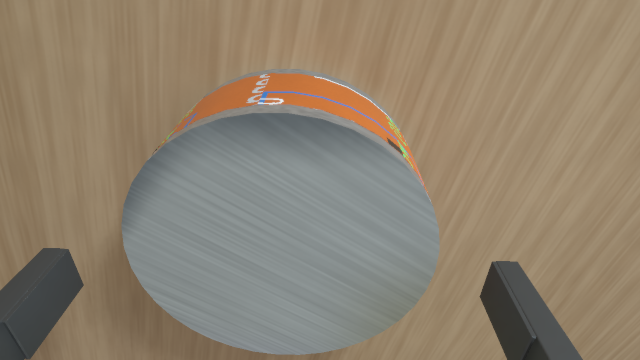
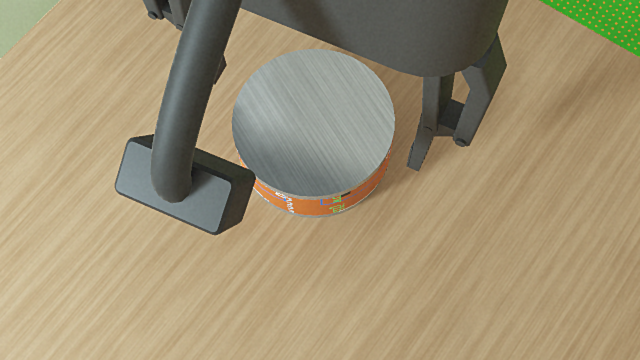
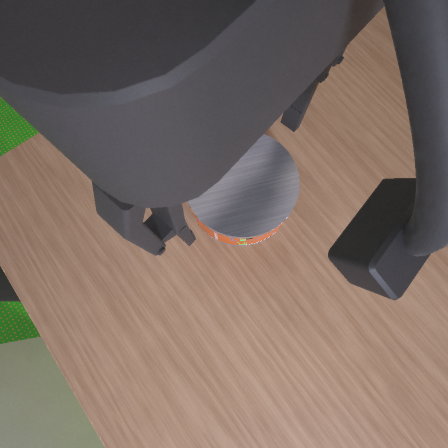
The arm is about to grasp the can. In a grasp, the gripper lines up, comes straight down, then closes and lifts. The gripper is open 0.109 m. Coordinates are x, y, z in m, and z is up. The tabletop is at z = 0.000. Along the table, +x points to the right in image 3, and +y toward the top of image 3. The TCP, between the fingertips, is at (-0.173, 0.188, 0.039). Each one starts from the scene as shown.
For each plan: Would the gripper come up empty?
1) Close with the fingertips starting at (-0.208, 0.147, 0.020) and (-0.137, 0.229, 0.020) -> No
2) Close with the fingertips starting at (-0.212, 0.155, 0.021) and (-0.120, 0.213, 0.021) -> No
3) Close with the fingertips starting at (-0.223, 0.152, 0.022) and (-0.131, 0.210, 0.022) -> No
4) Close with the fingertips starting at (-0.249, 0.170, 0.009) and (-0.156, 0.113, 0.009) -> Yes
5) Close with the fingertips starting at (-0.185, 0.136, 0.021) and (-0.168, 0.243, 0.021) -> No
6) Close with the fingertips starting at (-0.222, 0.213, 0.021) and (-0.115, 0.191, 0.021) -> No
